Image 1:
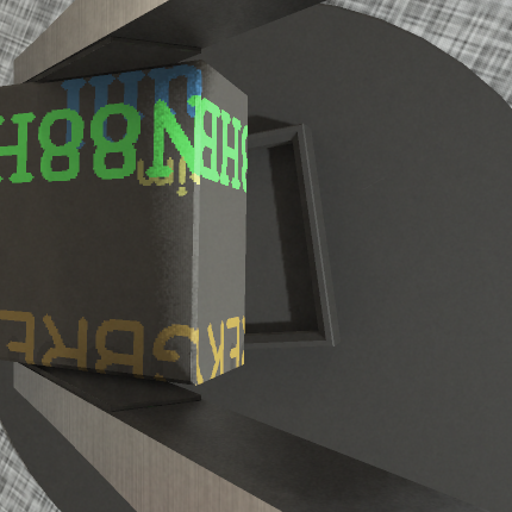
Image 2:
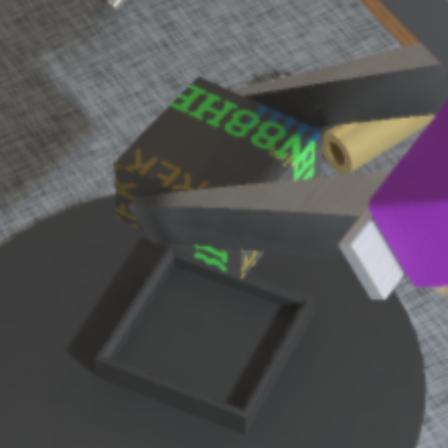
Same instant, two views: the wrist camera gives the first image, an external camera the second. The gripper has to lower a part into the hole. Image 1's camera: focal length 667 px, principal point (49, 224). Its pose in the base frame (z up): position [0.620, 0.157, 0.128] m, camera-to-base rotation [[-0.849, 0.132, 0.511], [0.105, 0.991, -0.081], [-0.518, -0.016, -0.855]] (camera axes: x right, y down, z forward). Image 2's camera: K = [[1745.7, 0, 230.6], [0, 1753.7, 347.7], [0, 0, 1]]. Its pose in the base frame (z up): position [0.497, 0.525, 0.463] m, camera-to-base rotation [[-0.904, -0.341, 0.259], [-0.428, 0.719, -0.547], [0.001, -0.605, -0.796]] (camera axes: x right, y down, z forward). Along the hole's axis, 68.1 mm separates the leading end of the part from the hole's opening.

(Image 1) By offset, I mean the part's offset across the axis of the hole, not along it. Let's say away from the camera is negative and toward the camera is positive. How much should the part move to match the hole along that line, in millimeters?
-3.3 mm

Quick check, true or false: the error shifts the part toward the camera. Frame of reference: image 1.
True

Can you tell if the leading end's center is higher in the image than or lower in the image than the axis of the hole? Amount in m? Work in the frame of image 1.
0.0047 m higher

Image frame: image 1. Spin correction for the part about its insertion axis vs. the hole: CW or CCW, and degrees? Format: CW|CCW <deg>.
CCW 8

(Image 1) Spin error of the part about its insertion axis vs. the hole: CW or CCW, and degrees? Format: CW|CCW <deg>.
CW 8

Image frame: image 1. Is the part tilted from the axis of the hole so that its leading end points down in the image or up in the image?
Down
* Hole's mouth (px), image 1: (209, 246)
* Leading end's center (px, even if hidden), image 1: (125, 228)
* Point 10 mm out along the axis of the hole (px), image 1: (198, 246)
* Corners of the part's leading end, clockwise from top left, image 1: (30, 121), (245, 101), (241, 359), (24, 336)
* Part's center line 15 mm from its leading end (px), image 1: (93, 224)
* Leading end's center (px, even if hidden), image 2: (218, 204)
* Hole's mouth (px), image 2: (205, 326)
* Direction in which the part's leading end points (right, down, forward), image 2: [-0.02, 0.63, 0.77]
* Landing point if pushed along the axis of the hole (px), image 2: (219, 322)
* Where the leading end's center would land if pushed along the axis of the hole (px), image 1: (219, 230)
